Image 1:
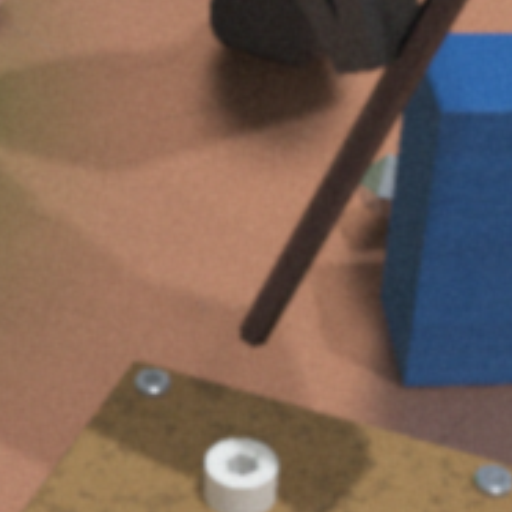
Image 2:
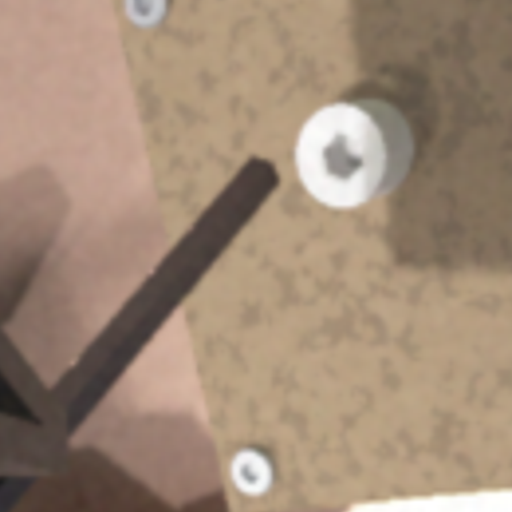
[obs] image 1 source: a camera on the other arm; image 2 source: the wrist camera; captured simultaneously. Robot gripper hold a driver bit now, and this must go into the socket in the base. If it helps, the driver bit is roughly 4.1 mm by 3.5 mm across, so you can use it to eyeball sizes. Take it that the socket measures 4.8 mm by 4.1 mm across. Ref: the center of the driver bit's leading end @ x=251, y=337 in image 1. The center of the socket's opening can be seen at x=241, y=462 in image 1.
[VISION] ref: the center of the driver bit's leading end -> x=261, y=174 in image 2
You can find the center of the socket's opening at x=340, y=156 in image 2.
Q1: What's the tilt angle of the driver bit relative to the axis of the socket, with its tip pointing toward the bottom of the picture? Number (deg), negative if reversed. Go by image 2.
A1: -21
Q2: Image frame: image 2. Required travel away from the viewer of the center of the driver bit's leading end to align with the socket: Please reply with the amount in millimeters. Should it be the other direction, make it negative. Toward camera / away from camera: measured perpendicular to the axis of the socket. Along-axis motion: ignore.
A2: 3.0
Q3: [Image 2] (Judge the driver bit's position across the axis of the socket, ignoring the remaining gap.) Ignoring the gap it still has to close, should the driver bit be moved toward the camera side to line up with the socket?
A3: No
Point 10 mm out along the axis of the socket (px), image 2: x=288, y=171
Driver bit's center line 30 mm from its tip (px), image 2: x=100, y=365
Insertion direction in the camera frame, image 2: [0.63, -0.33, 0.70]
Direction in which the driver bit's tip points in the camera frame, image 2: [0.51, -0.64, 0.57]
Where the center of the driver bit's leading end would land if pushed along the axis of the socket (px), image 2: x=365, y=144
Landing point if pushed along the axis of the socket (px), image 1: x=245, y=448
